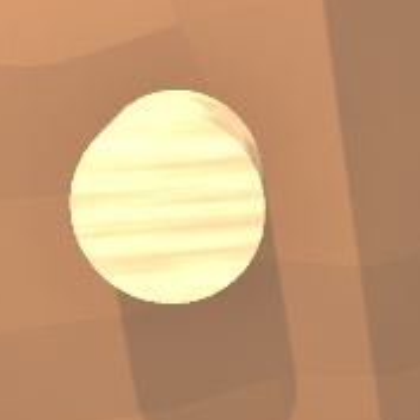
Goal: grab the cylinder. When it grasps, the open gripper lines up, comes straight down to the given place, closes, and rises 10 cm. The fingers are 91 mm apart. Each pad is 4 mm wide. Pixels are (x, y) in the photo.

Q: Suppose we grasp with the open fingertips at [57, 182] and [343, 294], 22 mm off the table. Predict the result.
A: It's held firmly, and lifts cleanly.
